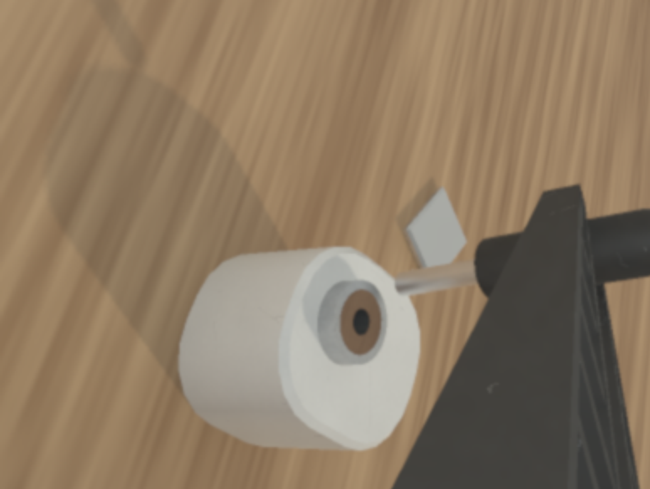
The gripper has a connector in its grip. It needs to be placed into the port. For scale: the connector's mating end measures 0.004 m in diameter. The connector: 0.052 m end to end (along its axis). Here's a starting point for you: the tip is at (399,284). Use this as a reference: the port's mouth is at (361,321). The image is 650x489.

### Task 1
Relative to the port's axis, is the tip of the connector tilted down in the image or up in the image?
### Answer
Down
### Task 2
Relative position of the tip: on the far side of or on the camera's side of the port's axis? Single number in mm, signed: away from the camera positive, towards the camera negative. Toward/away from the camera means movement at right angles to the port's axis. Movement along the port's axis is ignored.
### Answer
7.3
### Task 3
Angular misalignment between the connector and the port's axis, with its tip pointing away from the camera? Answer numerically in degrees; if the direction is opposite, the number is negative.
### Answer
-0.3
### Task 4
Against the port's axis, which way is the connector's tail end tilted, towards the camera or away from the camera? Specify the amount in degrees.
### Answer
Away, 0.3 degrees
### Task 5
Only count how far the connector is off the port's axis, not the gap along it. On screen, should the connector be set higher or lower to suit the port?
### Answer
lower
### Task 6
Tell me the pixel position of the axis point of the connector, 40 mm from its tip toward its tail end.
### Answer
(617,247)
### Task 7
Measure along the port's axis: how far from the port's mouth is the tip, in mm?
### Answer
2.0 mm
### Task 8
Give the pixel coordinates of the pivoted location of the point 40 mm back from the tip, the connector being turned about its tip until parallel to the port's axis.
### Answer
(618,271)
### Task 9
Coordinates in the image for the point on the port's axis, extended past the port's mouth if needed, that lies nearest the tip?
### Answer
(371,321)
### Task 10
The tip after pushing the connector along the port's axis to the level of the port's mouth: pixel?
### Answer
(389,285)
